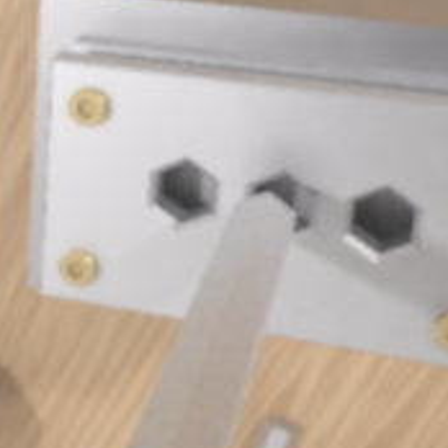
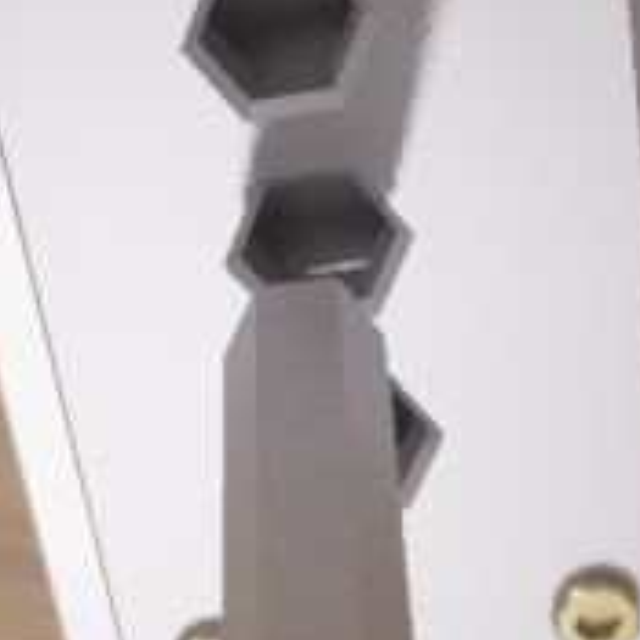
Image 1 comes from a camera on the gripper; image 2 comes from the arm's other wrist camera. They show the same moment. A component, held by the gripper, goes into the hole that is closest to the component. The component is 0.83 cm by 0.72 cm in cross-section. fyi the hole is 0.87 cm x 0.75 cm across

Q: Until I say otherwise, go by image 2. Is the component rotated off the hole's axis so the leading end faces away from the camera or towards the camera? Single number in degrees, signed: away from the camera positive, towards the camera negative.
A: 0
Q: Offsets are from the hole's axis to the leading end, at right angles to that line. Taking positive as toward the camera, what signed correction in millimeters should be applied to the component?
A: +1.3 mm
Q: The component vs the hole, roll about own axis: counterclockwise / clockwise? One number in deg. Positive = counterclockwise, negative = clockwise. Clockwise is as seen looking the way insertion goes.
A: -3
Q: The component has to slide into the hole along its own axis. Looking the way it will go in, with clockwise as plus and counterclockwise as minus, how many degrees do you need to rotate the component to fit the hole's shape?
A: -3°
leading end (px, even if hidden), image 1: (263, 222)
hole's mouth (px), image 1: (280, 209)
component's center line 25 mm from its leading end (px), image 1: (231, 310)
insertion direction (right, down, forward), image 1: [0.32, -0.32, 0.89]
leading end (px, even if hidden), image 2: (304, 340)
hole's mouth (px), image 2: (318, 250)
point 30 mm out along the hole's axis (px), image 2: (322, 549)
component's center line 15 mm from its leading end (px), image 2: (310, 489)
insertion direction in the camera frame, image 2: [0.06, -0.57, 0.82]
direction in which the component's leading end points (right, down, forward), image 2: [0.04, -0.57, 0.82]
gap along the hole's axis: 7.8 mm
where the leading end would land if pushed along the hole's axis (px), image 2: (303, 272)
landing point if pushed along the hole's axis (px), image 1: (271, 200)
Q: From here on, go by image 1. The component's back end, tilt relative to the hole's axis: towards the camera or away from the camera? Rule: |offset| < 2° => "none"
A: none
